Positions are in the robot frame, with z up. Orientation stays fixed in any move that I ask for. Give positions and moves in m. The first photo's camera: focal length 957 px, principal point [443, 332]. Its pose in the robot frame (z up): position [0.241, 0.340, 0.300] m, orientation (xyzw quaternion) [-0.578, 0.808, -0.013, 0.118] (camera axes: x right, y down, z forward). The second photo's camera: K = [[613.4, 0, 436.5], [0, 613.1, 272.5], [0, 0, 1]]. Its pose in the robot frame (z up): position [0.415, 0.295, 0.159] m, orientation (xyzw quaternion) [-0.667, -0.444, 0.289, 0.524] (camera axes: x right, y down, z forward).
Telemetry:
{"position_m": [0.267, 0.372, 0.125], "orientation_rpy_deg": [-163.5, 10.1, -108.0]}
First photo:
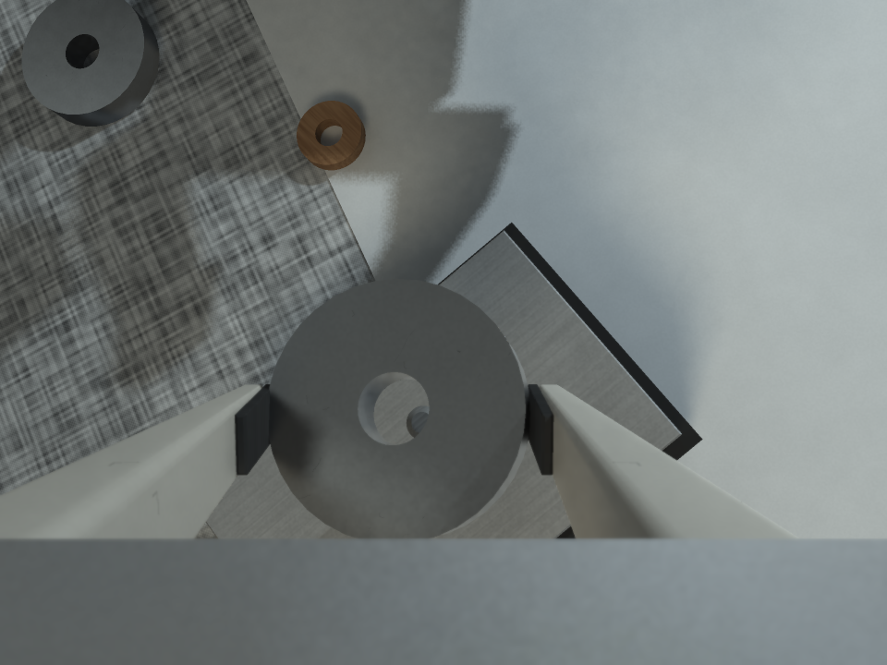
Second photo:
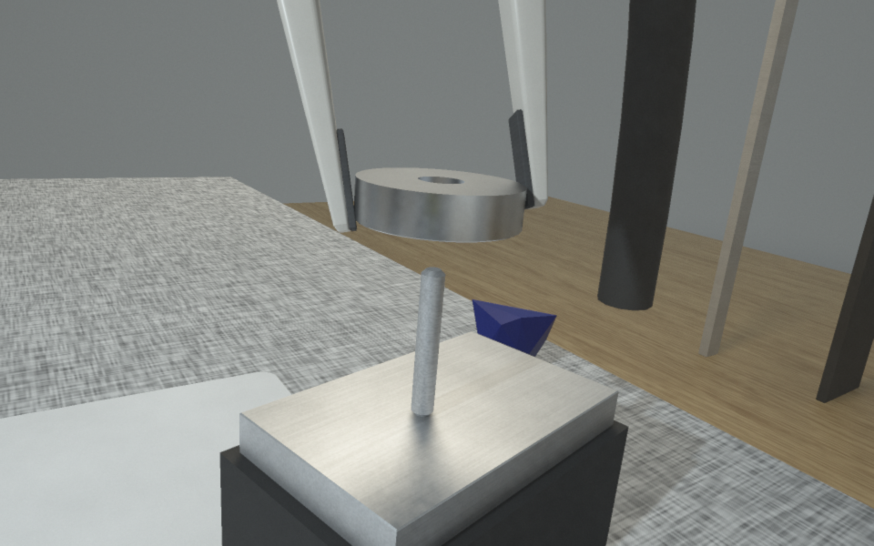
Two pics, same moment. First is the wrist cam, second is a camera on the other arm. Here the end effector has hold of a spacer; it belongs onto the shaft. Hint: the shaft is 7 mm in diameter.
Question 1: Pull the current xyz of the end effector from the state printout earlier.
[0.267, 0.372, 0.125]

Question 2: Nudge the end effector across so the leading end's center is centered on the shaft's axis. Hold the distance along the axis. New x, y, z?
[0.266, 0.372, 0.125]

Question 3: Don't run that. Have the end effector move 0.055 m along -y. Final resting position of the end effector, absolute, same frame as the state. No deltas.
[0.267, 0.317, 0.125]

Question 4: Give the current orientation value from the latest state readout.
[-163.5, 10.1, -108.0]
